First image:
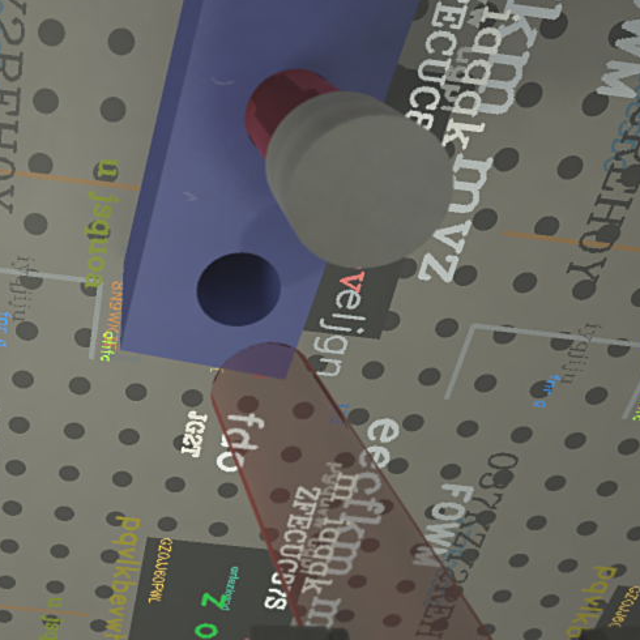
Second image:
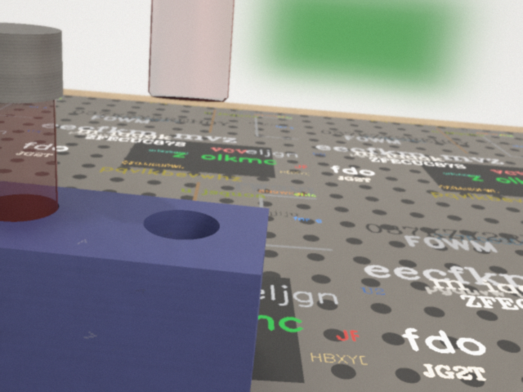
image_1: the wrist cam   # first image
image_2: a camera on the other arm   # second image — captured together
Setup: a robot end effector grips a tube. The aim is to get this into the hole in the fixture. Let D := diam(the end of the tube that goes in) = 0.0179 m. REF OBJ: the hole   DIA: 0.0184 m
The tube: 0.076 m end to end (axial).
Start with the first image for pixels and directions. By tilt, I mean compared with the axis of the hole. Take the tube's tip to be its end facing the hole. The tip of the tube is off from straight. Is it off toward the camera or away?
toward
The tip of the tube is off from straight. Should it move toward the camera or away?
away
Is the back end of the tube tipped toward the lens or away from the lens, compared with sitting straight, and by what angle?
Away from the lens, 3°
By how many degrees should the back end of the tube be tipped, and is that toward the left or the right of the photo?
8°, toward the left.
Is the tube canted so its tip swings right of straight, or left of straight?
Left
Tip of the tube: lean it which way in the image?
Right
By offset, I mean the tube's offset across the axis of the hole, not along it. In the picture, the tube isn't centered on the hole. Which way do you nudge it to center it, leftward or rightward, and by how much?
Rightward, 1.1 mm
